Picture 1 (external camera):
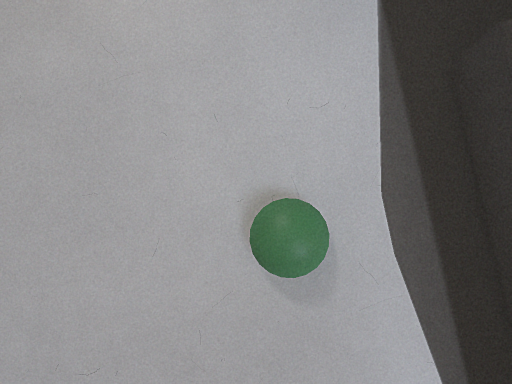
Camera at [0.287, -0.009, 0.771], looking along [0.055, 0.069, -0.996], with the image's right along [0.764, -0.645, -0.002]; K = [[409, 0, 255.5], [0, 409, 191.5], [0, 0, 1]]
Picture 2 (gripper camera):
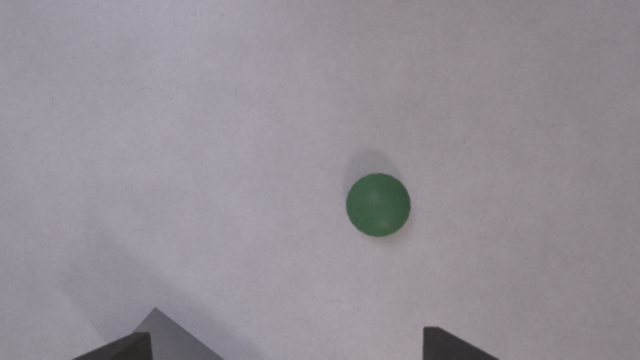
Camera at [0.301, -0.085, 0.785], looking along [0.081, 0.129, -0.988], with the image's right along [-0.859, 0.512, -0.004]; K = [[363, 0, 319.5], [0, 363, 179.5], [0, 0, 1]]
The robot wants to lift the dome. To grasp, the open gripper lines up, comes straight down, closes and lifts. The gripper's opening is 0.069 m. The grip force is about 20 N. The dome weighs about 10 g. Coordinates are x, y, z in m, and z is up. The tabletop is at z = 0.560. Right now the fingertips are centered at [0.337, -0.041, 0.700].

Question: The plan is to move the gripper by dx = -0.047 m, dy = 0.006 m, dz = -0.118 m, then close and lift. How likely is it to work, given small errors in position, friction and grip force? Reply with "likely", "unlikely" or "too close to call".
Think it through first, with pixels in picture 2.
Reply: Open fingertips: [320, 191] and [442, 188]
Their height above the table: 0.023 m
Way in: clear.
Between the pads: nothing. They close 0.004 m short of it.
Answer: unlikely
